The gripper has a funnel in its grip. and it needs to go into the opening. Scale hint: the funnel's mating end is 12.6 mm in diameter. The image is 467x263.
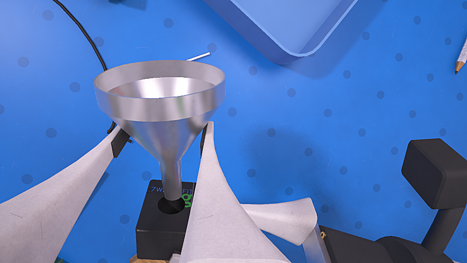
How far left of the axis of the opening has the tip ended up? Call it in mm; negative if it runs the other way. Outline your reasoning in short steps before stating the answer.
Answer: Tip at [173, 194], opening at [171, 204]
Gap along the axis ≈ 3.1 mm
Pushed straight in, it lands at [173, 198]
Its miss has a component of 1.5 px right
Scale that way ≈ 1.73 px/mm
Offset = 1.5 / 1.73 = 0.9 mm
=> -0.9
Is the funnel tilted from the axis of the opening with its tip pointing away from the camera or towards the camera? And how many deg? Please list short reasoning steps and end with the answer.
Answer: Tip at [173, 194]
50 mm back along its center line: [165, 117]
If it were straight, that would be at [175, 120]
The difference has a component of 3.5 px away from the camera
At about 0.95 px/mm, that's 3.5 / 0.95 = 3.7 mm
Its back end leans asin(3.7 / 50) = 4° that way, so its tip points towards the camera
=> towards, 4°
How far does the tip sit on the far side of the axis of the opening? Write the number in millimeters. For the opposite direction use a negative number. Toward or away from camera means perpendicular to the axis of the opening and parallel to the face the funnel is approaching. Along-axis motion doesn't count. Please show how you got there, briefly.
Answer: Tip at [173, 194], opening at [171, 204]
Gap along the axis ≈ 3.1 mm
Pushed straight in, it lands at [173, 198]
Its miss has a component of 5.4 px away from the camera
Scale that way ≈ 1.21 px/mm
Offset = 5.4 / 1.21 = 4.5 mm
=> 4.5
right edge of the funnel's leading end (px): [181, 194]
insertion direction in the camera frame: [-0.12, 0.86, 0.50]
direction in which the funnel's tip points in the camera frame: [-0.01, 0.89, 0.46]
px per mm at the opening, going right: 1.8
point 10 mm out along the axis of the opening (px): [171, 191]
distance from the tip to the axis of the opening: 4.5 mm
